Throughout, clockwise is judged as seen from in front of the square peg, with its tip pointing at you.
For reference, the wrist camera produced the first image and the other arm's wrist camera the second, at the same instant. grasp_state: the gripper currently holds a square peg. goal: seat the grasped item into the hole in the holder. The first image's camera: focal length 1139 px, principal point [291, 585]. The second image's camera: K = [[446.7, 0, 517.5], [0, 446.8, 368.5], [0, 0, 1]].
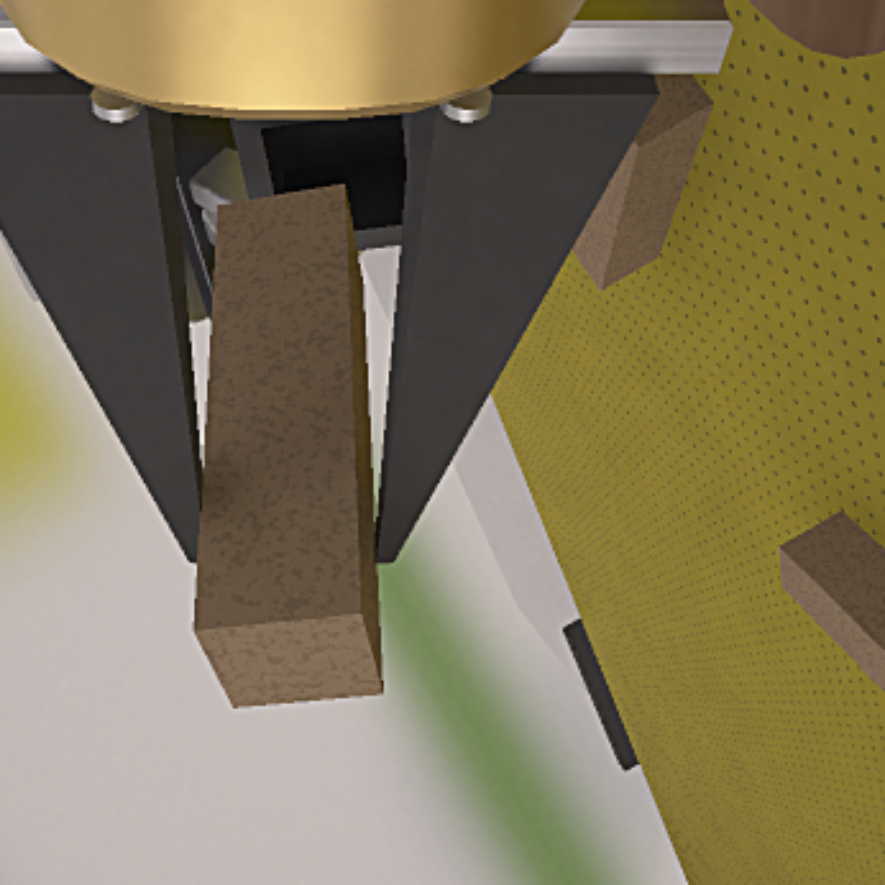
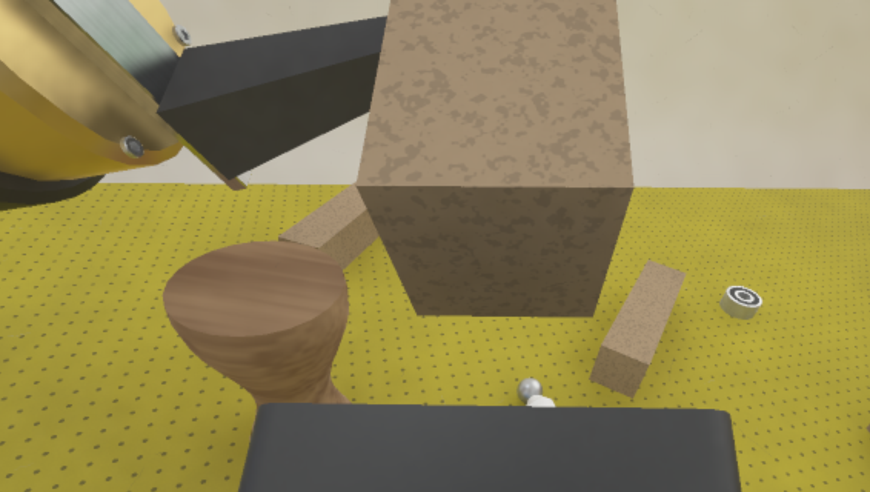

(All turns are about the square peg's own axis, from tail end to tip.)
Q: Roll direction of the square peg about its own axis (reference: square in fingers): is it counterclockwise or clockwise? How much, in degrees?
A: clockwise, 11.3°
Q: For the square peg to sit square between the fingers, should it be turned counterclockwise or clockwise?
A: counterclockwise
